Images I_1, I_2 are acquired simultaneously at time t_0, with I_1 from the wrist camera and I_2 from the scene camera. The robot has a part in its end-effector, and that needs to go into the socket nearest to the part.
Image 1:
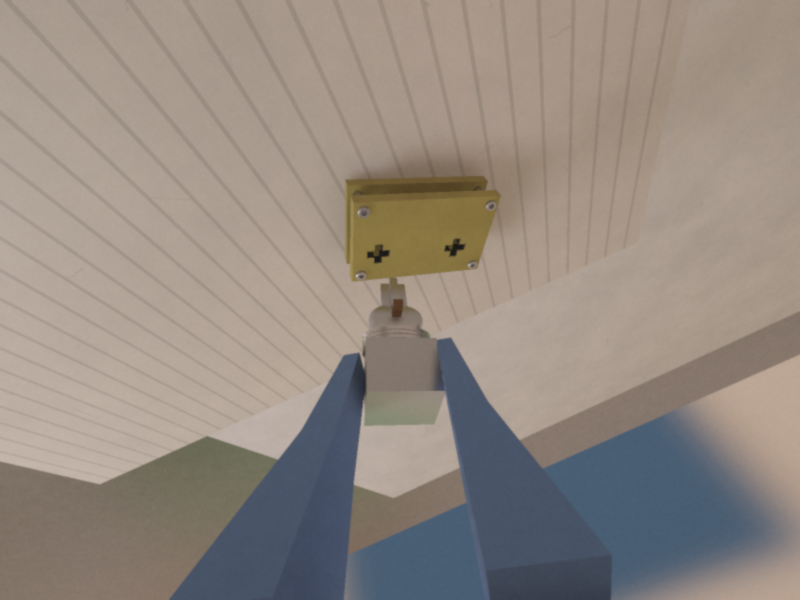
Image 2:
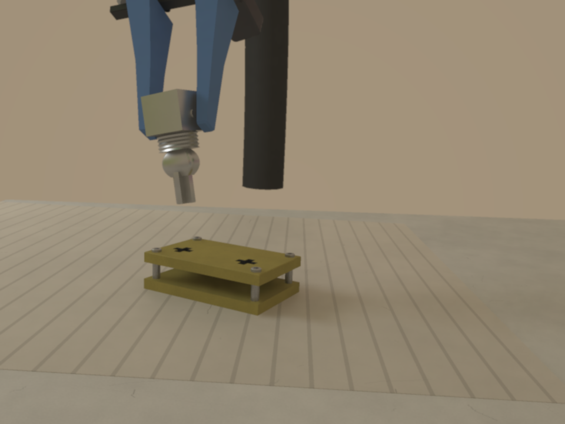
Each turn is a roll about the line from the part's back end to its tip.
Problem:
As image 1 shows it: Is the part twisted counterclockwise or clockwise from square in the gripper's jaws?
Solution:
Clockwise
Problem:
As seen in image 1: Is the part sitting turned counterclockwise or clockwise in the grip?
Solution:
Clockwise
